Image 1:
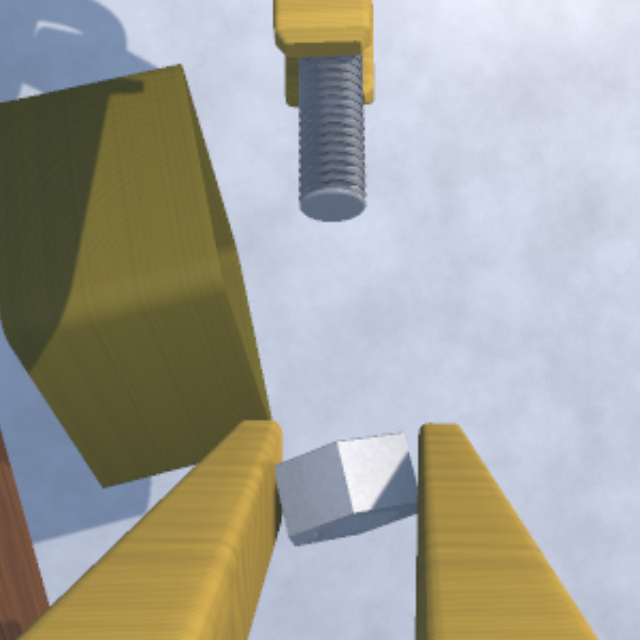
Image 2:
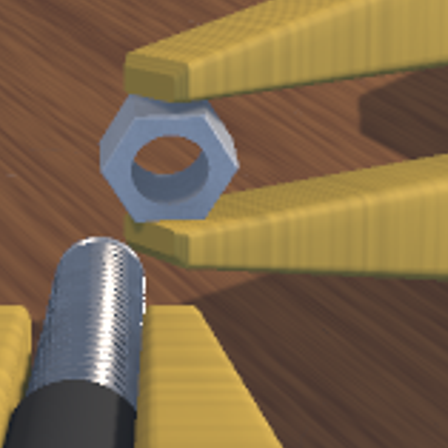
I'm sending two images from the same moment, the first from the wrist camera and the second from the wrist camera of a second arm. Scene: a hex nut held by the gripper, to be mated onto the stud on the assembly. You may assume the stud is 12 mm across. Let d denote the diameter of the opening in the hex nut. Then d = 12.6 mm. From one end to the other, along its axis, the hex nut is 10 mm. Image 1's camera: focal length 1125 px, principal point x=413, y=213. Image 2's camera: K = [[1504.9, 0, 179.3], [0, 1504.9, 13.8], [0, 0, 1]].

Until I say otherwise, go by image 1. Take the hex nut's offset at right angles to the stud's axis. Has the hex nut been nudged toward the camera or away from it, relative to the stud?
Toward it
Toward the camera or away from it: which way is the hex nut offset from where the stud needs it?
Toward
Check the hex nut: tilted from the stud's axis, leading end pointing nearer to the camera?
yes
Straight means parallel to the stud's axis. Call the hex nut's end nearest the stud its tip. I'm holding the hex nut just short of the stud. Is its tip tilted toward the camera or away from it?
Toward the camera.
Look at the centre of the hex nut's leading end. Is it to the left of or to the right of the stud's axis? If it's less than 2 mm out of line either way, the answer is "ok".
ok
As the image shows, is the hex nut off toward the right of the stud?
Yes
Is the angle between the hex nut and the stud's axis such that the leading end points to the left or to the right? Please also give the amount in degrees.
left, 13°
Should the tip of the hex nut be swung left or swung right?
It should be swung right.
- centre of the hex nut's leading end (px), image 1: x=340, y=455
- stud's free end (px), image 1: x=332, y=207
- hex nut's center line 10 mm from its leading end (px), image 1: x=356, y=522
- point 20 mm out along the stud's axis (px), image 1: x=333, y=314
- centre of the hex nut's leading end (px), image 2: x=170, y=170
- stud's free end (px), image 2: x=100, y=278
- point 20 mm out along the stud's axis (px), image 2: x=107, y=229
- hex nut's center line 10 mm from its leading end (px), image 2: x=166, y=141
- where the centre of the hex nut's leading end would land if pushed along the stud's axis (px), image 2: x=167, y=269
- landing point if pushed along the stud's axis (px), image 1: x=336, y=183
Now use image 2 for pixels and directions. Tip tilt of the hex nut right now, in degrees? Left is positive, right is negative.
-5°
